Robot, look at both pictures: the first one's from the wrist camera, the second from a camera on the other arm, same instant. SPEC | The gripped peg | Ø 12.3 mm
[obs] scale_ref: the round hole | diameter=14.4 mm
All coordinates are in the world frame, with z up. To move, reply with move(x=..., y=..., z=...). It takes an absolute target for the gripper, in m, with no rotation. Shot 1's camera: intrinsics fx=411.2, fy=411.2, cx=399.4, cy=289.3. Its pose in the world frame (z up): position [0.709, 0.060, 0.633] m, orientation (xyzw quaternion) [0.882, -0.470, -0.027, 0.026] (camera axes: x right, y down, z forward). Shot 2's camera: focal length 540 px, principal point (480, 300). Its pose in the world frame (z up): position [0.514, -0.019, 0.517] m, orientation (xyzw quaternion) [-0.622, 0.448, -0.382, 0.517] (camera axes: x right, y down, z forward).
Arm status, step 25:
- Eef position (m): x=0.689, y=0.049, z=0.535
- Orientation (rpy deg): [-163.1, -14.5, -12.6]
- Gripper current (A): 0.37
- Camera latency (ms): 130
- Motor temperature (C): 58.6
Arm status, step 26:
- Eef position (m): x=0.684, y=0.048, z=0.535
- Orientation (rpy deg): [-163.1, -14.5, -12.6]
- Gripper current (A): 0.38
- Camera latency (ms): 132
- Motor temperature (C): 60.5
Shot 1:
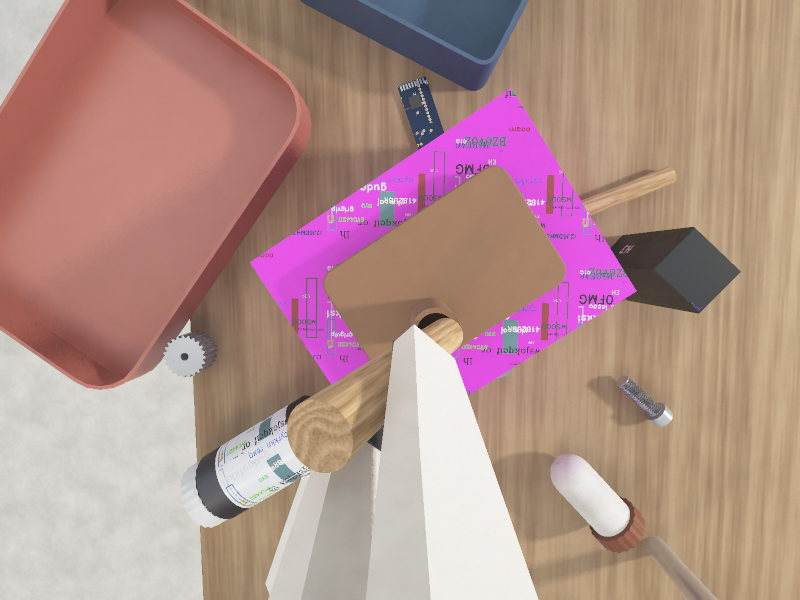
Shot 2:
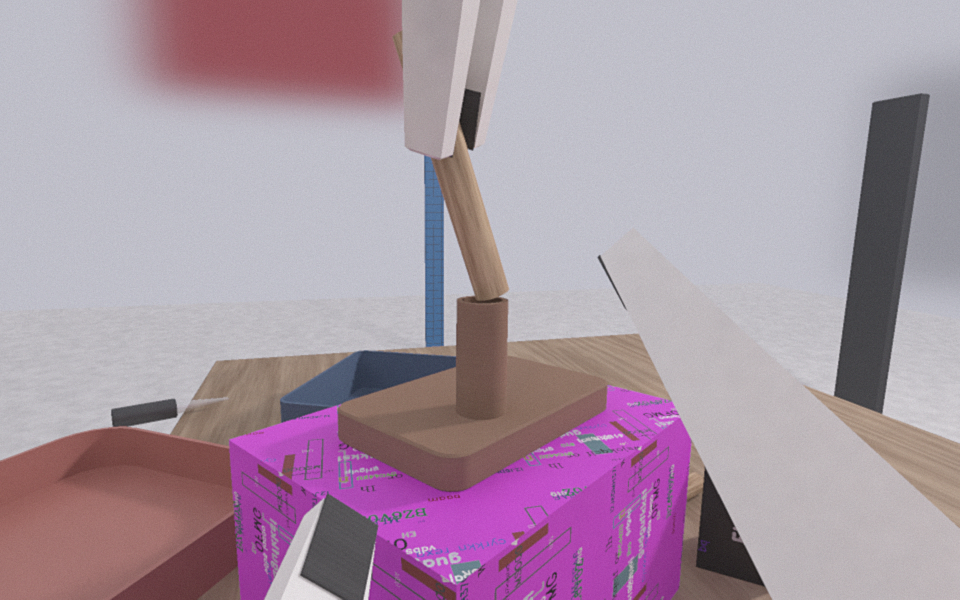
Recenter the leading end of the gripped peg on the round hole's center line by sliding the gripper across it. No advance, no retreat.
move(x=0.682, y=0.051, z=0.535)

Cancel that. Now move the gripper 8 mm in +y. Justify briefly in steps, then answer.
Now at x=0.684, y=0.048, z=0.535
Move by x=0.000, y=0.008, z=0.000
x: 0.684 + 0.000 = 0.684
y: 0.048 + 0.008 = 0.056
z: 0.535 + 0.000 = 0.535
Answer: move(x=0.684, y=0.056, z=0.535)

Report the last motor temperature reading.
60.5 C
